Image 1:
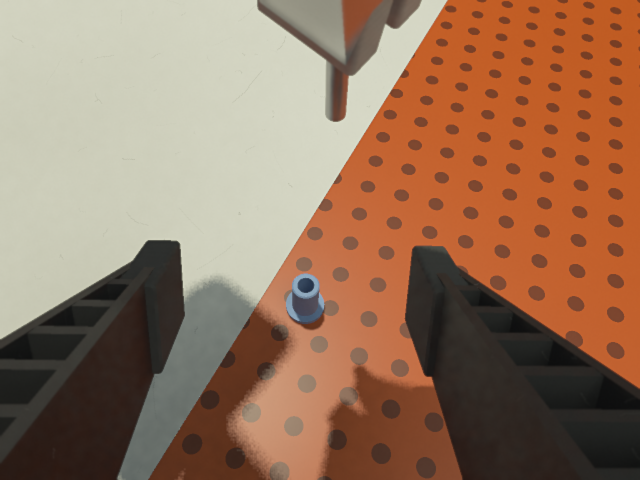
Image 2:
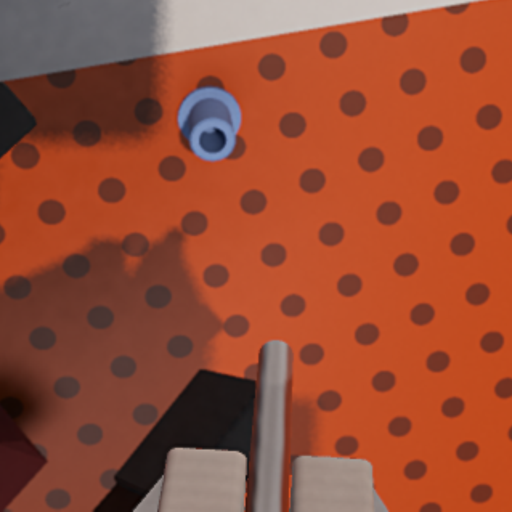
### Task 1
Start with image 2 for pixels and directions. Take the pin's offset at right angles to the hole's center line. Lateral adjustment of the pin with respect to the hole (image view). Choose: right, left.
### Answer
Left
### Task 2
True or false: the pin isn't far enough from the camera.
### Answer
False
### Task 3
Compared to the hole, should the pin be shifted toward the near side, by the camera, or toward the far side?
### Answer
Toward the near side, 3 mm.
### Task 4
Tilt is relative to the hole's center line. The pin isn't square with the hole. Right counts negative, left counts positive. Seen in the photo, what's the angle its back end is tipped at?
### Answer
8.6°
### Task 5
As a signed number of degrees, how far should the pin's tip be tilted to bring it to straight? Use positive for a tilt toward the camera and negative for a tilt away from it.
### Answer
-1.9°
